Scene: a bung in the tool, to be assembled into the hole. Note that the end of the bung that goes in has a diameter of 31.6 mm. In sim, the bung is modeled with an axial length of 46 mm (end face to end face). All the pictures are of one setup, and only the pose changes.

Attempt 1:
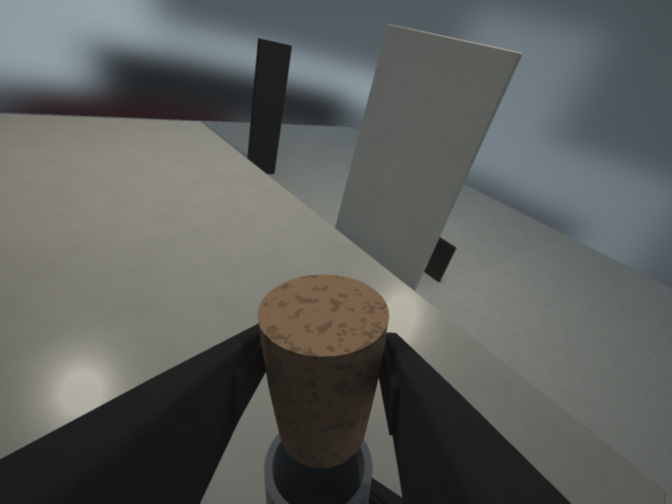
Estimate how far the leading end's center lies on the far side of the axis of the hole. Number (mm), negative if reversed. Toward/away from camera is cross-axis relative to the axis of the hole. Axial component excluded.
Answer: -2
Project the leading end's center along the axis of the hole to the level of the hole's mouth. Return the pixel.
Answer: (321, 468)
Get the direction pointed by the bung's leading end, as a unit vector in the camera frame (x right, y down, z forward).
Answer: [-0.03, 0.89, 0.46]
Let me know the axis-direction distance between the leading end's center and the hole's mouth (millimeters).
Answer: 22 mm

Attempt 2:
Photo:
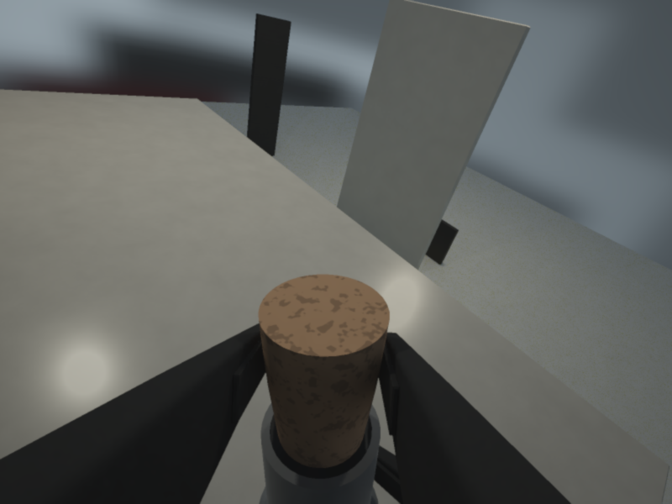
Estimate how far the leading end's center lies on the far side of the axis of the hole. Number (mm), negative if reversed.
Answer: 0
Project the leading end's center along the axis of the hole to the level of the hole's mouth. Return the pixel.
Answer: (321, 424)
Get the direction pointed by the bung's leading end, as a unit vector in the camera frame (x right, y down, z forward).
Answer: [-0.04, 0.89, 0.46]
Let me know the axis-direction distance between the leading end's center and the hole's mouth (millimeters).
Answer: 1 mm
